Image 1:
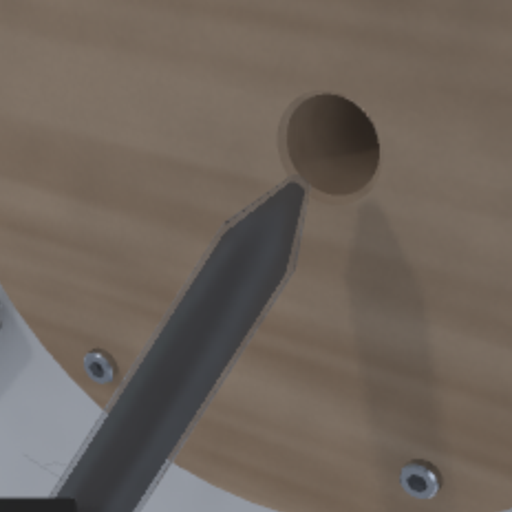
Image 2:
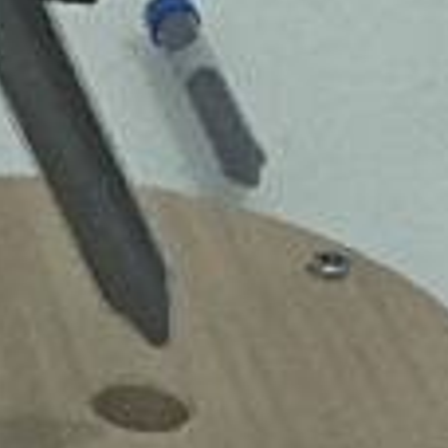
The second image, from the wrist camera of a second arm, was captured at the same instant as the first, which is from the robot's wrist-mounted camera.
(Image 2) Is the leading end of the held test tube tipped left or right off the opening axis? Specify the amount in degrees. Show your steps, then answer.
Leading end at [164, 346]
30 mm back along its center line: [59, 125]
If it were straight, that would be at [214, 102]
The difference has a component of 147.6 px left
At about 9.41 px/mm, that's 147.6 / 9.41 = 15.7 mm
Its rear end leans asin(15.7 / 30) = 32° that way, so its leading end points right
Answer: 32° right
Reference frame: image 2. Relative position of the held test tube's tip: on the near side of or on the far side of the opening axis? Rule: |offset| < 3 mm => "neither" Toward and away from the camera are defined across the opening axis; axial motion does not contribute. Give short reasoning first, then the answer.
Image 2: leading end at [164, 346], opening at [140, 403]
Image 1: leading end at [301, 181], opening at [328, 149]
Let g be the gap along the axis, d the offset away from image 2's camera, and s the offset to the right in image 2
s ≈ 1.4 mm
In image 2 it looks 6.9 mm out along the axis: 0.86 g + 0.5 d = 6.9
In image 1 it looks 0.6 mm across the axis (down is positive): -0.91 d - 0.43 s = 0.6
Solving: g = 8.8 mm, d = -1.3 mm
Answer: neither
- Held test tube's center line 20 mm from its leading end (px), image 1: [197, 343]
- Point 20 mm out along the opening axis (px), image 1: [229, 238]
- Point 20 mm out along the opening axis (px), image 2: [171, 251]
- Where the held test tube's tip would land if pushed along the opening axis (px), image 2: [151, 411]
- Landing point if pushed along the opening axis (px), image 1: [342, 143]
